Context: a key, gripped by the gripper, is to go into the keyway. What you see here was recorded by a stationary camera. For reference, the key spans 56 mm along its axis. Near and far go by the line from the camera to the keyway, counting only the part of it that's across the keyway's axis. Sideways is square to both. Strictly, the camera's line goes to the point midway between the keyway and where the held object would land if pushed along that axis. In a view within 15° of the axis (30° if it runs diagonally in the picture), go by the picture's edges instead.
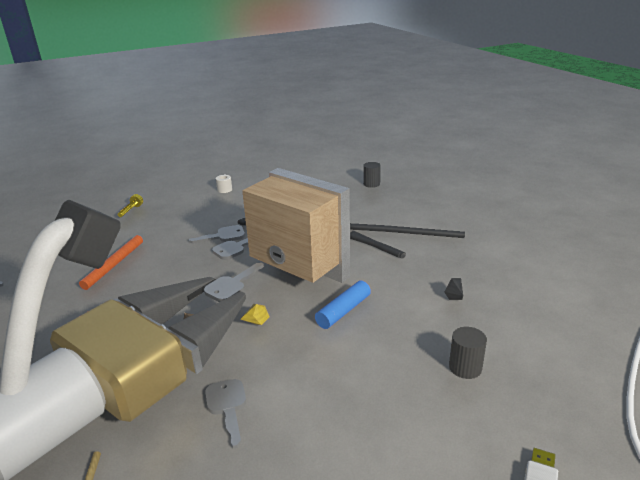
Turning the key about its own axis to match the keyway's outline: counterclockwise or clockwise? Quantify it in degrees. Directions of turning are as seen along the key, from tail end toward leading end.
Hard to tell from this view: somewhere between 11.0° clockwise and 27.0° counterclockwise. I'd look again from closer, or from another side.
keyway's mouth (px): (277, 254)
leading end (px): (262, 264)
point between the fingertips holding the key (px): (228, 286)
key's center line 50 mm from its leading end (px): (217, 293)
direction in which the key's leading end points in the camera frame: [0.62, -0.42, 0.66]
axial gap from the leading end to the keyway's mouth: 18 mm
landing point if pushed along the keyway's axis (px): (277, 255)
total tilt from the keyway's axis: 0.4°
